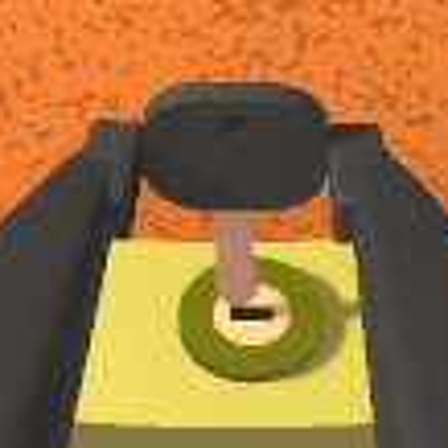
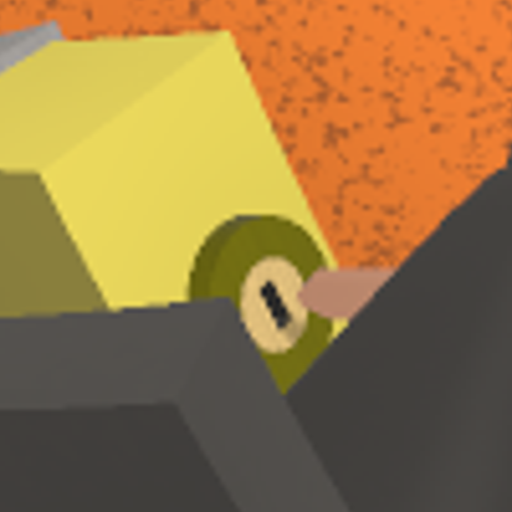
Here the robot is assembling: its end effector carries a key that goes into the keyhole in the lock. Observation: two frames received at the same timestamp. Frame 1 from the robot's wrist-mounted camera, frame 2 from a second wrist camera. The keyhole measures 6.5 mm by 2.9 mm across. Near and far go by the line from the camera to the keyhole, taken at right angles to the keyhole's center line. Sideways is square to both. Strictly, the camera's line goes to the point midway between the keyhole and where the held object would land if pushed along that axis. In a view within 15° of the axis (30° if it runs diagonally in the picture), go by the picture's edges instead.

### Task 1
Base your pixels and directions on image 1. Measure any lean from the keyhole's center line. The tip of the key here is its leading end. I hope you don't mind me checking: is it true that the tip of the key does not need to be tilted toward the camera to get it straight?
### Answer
Yes
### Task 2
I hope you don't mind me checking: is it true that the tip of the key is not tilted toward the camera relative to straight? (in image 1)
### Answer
No
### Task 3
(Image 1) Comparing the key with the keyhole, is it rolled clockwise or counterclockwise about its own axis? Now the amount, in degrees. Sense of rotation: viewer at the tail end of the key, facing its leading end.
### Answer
Can't tell exactly from this view: somewhere between 18 deg clockwise and 13 deg counterclockwise. A closer look or another angle would help.
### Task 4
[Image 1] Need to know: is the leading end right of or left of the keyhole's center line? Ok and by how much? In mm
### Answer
Left, 2.1 mm
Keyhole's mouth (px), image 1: [251, 314]
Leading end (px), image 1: [238, 299]
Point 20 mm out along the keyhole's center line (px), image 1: [251, 255]
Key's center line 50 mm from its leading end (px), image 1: [234, 98]
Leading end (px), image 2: [303, 294]
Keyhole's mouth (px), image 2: [275, 305]
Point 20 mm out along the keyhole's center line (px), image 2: [410, 311]
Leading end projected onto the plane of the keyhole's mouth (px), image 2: [268, 292]
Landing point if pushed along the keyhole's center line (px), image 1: [238, 314]
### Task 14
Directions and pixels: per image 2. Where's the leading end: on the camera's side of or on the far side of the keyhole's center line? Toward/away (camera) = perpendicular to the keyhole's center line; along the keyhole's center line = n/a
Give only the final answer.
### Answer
Camera's side
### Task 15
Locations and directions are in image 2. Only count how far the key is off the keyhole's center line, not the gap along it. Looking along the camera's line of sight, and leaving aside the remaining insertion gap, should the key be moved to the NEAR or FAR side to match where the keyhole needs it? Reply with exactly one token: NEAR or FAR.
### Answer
FAR
